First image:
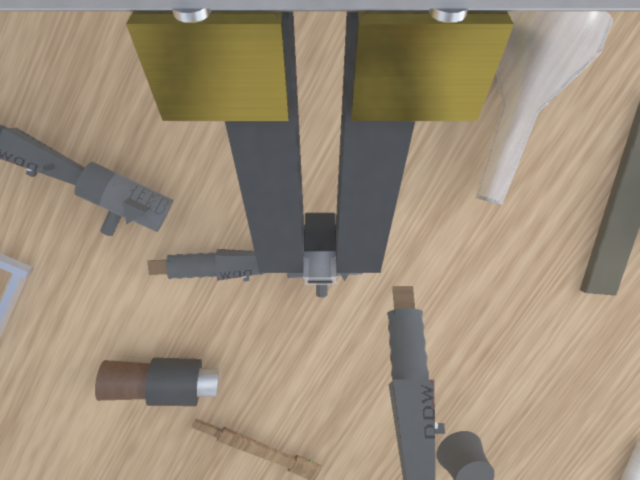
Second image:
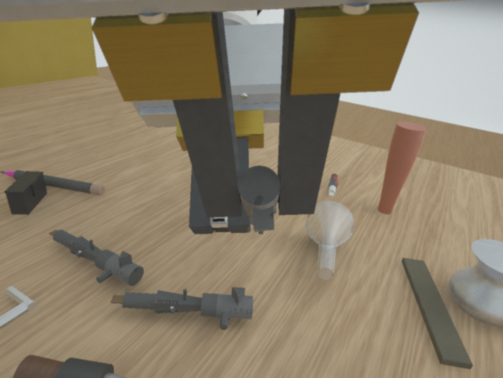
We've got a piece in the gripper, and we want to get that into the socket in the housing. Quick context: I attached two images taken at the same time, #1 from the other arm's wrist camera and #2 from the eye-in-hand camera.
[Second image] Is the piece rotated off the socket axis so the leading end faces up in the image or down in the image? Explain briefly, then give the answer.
Leading end at (260, 222)
50 mm back along its center line: (259, 207)
If it were straight, that would be at (259, 196)
The difference has a component of 10.0 px down in the image
At about 2.08 px/mm, that's 10.0 / 2.08 = 4.8 mm
Its back end leans asin(4.8 / 50) = 6° that way, so its leading end points up in the image
So: Up

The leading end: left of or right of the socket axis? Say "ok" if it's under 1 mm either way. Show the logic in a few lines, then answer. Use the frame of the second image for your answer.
Leading end at (260, 222), socket at (218, 220)
Gap along the axis ≈ 0.2 mm
Pushed straight in, it lands at (260, 223)
Its miss has a component of 42.1 px right
Scale that way ≈ 1.66 px/mm
Offset = 42.1 / 1.66 = 25.4 mm
So: Right

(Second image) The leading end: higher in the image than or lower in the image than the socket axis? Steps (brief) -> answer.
Leading end at (260, 222), socket at (218, 220)
Gap along the axis ≈ 0.2 mm
Pushed straight in, it lands at (260, 223)
Its miss has a component of 3.3 px down in the image
Scale that way ≈ 1.63 px/mm
Offset = 3.3 / 1.63 = 2.0 mm
So: Lower

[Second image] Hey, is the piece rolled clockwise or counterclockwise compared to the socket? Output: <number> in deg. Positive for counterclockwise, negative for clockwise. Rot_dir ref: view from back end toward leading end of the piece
0
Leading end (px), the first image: (402, 286)
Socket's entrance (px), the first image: (319, 282)
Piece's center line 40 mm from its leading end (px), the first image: (414, 429)
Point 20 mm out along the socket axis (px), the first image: (319, 347)
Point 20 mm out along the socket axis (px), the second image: (214, 211)
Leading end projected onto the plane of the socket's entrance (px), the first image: (402, 285)
